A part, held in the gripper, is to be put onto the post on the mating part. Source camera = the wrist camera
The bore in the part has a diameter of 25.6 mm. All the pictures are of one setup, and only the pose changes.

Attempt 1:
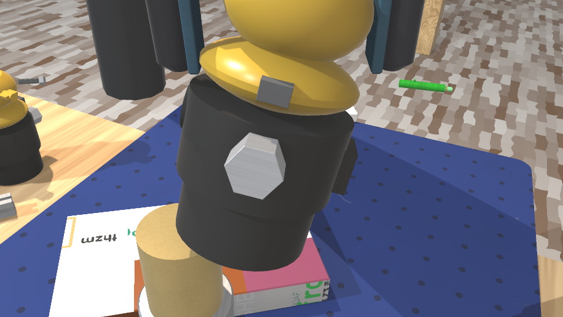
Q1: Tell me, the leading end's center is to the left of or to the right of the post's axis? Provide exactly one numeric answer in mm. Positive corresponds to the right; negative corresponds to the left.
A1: 17.0
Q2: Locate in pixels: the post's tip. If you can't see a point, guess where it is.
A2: [178, 229]
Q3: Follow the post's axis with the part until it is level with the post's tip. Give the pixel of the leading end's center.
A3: [241, 243]
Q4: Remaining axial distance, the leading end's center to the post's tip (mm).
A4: 5.1 mm

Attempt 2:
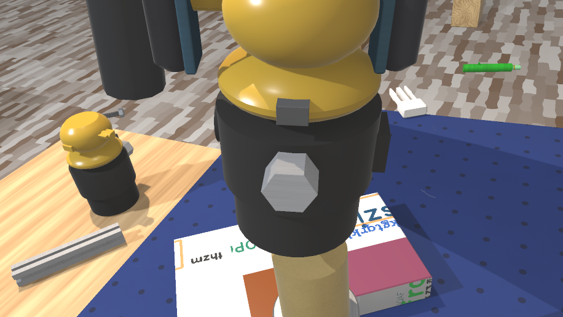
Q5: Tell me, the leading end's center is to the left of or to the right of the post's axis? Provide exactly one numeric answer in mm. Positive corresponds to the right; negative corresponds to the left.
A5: -2.5
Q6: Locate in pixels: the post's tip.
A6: [309, 250]
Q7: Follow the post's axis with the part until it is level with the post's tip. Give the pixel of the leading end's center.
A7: [301, 250]
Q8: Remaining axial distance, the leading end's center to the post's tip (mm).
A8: 15.9 mm

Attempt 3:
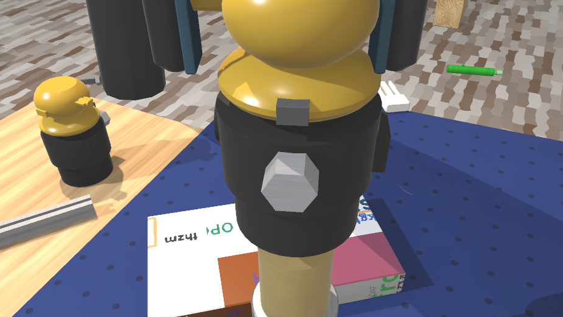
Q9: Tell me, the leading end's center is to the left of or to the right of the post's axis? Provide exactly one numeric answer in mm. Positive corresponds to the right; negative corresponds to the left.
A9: 0.0
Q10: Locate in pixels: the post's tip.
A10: [295, 240]
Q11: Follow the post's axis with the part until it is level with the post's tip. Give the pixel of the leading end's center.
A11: [295, 240]
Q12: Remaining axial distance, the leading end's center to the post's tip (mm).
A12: 11.6 mm

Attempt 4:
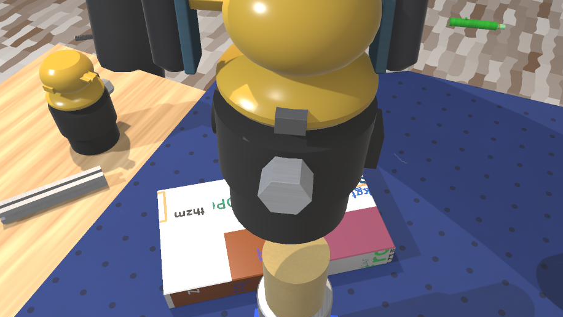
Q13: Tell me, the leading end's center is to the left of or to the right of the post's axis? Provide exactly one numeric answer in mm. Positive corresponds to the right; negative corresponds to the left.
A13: -2.7
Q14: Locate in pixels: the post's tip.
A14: [296, 253]
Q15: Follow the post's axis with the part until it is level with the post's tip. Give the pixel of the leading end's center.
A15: [288, 251]
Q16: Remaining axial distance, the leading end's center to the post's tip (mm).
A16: 30.0 mm
